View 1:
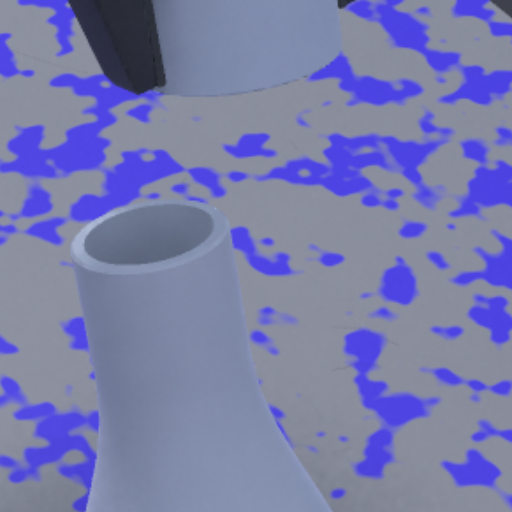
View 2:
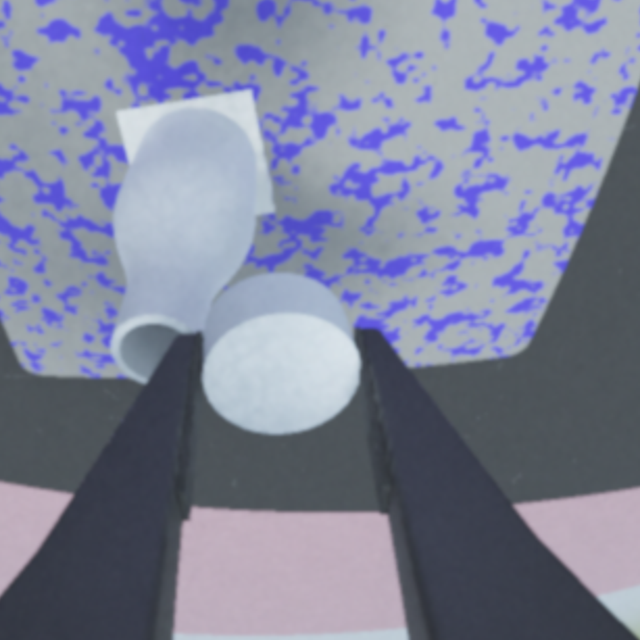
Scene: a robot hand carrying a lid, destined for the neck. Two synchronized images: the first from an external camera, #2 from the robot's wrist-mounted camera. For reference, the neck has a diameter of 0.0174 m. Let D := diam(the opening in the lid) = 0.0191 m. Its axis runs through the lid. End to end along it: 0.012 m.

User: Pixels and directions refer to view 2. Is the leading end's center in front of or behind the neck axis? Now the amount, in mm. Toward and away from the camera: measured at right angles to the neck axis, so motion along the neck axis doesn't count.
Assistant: 15 mm in front
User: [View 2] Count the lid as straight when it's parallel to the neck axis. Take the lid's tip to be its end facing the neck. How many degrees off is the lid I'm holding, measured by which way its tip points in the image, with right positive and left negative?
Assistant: -3.4°
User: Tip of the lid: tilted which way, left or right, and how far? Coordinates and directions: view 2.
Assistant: 3.4° to the left
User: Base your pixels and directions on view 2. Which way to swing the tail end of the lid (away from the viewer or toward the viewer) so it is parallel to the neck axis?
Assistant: away
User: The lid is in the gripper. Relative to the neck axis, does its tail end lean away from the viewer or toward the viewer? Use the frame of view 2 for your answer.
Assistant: toward
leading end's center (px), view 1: x=237, y=61
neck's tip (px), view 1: x=148, y=234
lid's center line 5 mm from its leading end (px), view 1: x=232, y=19
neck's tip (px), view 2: x=157, y=353
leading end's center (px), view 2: x=275, y=332
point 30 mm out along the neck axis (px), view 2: x=134, y=475
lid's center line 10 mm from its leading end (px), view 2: x=281, y=370
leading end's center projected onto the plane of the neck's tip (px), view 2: x=274, y=300
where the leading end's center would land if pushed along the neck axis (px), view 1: x=249, y=134
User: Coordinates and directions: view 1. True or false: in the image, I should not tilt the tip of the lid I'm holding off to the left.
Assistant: True
